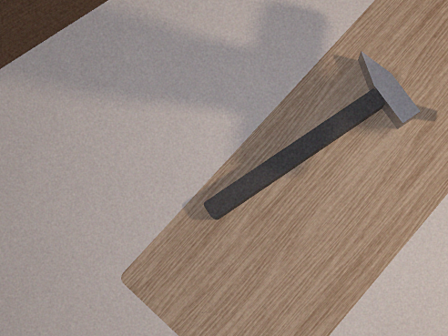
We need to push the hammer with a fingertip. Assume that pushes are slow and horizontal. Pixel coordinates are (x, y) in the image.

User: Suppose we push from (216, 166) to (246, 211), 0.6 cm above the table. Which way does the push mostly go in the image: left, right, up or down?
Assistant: down

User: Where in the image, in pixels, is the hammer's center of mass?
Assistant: (375, 102)

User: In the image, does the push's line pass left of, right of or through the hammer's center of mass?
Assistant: Left of it

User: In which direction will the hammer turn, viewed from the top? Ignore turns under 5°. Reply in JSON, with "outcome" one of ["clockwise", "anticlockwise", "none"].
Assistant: {"outcome": "anticlockwise"}
